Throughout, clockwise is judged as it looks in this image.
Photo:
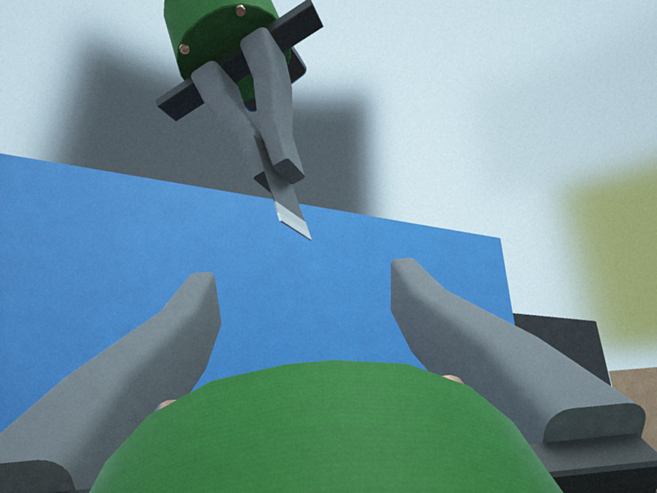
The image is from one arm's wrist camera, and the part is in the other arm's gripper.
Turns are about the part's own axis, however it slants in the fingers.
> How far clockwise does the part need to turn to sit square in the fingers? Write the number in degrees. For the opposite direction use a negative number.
5

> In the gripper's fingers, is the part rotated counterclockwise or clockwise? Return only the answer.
counterclockwise
